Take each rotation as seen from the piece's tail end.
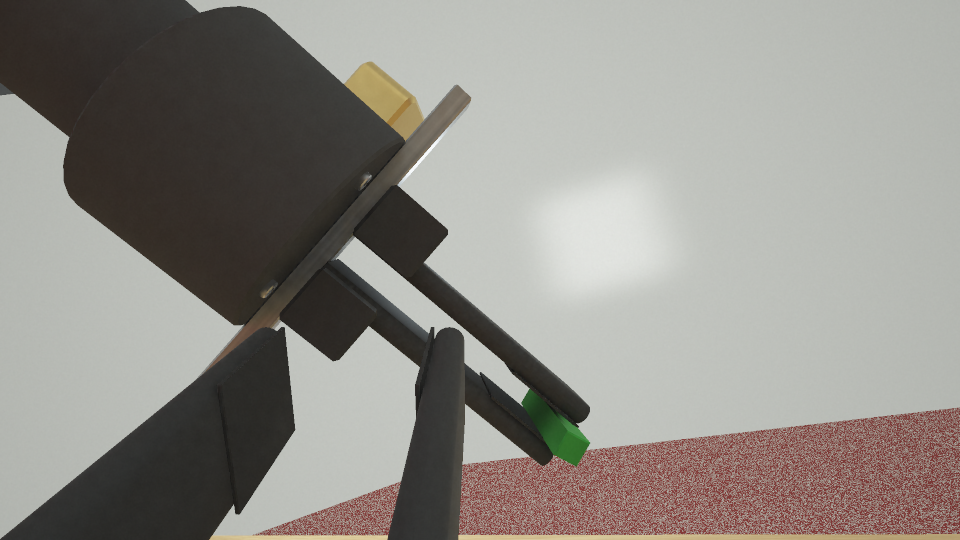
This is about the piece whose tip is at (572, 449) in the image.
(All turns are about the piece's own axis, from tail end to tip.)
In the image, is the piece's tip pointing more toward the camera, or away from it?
Toward
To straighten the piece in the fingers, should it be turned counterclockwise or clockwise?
Counterclockwise
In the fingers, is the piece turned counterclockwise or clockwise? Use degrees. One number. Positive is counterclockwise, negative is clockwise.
-11
